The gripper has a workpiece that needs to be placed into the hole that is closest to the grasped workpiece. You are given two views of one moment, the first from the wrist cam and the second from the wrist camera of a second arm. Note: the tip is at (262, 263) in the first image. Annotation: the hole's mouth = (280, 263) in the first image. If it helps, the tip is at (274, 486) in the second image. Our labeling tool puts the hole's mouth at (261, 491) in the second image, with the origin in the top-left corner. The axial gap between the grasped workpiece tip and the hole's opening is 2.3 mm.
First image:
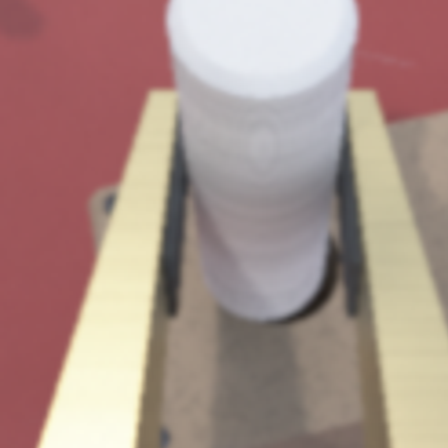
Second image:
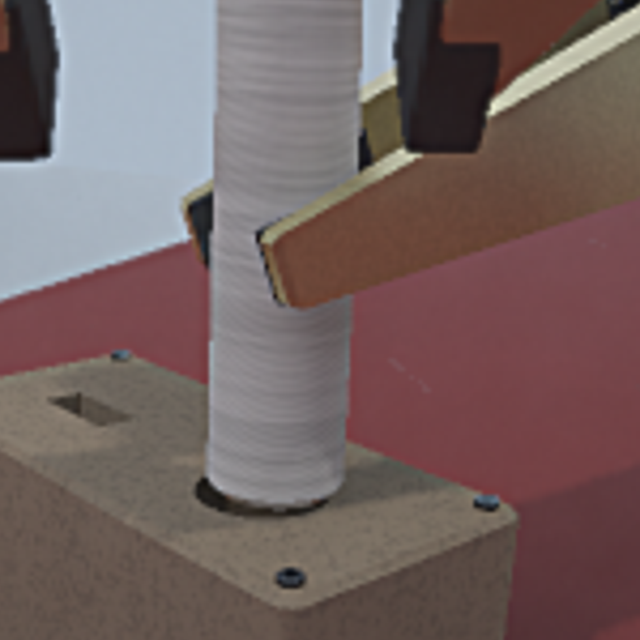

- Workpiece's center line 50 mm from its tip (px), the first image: (262, 150)
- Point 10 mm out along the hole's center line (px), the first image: (280, 245)
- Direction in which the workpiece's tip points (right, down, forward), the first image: [0.00, 0.55, 0.83]
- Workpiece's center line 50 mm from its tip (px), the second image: (284, 214)
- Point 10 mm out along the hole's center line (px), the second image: (263, 440)
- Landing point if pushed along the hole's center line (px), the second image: (274, 497)
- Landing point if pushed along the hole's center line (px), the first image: (262, 267)
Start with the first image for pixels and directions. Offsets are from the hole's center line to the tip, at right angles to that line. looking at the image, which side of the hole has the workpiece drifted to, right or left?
left
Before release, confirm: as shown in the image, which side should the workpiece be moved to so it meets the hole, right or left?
Right
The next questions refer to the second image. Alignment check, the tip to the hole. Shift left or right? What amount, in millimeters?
Left, 2.4 mm
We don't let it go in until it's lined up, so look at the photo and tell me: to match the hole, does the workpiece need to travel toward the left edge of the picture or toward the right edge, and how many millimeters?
Toward the left edge, 2.4 mm
